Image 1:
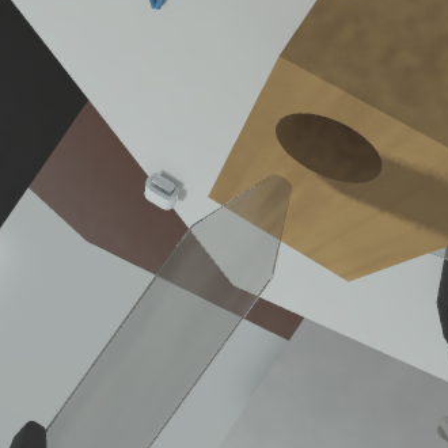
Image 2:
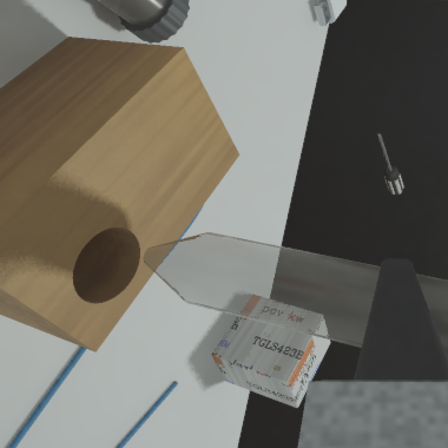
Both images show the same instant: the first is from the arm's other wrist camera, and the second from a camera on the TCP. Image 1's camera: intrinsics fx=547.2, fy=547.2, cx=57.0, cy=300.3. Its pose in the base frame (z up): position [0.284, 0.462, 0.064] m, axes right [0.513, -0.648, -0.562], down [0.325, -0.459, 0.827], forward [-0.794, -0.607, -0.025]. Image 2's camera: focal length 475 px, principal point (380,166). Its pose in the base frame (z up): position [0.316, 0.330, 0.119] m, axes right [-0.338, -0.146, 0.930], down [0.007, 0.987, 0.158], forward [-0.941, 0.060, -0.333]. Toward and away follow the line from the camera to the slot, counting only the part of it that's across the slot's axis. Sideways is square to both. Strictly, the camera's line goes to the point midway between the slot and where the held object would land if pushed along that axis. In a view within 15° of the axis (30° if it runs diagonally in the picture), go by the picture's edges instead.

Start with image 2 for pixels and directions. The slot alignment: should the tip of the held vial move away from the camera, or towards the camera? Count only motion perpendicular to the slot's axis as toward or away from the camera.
towards
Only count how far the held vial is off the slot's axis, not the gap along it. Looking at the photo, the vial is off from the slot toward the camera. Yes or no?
No
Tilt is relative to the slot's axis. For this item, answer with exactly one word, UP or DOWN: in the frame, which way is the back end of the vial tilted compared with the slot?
UP
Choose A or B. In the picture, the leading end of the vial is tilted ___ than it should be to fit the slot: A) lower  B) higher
A
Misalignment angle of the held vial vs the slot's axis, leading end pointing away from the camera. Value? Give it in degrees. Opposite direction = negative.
-3
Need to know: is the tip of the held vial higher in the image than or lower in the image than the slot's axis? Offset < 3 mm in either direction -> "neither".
higher
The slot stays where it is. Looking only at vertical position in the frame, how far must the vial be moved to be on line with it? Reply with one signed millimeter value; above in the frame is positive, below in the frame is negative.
-6 mm
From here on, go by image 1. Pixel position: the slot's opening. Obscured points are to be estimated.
(326,149)
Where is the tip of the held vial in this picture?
(281,181)
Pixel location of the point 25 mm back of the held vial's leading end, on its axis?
(211,279)
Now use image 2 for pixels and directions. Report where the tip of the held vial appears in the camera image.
(149,255)
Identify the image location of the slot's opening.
(109,264)
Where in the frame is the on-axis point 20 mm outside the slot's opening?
(164,282)
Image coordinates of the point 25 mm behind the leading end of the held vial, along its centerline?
(224,272)
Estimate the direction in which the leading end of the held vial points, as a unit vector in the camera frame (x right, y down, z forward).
[-0.95, -0.14, 0.28]
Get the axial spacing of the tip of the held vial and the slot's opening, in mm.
7
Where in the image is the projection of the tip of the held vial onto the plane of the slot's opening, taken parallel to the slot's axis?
(131,250)
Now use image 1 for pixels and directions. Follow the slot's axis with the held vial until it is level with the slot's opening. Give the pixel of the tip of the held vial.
(299,154)
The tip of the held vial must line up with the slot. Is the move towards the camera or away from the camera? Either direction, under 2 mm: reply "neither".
towards
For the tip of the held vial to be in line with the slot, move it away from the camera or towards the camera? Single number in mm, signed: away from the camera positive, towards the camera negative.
-7
